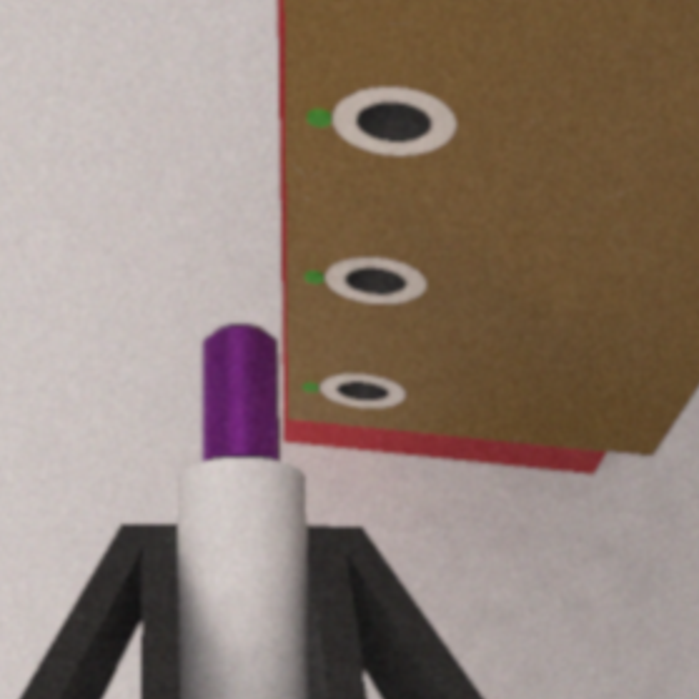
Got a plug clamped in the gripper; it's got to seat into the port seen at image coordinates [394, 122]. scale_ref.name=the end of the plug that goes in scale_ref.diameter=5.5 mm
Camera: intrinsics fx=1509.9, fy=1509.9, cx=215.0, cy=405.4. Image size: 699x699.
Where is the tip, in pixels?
(240, 333)
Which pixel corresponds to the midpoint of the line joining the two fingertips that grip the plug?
(239, 561)
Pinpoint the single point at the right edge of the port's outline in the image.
(432, 126)
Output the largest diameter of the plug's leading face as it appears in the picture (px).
53 px
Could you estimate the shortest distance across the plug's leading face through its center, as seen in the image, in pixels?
22 px
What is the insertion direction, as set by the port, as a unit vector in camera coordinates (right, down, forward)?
[0.13, -0.93, 0.36]
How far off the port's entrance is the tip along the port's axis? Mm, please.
20.4 mm
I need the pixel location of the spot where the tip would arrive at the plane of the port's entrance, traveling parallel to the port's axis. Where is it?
(272, 91)
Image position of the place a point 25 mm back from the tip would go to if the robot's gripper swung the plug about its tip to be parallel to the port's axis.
(193, 679)
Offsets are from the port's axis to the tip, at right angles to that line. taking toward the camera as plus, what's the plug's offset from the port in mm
+2.5 mm
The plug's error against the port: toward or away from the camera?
Toward
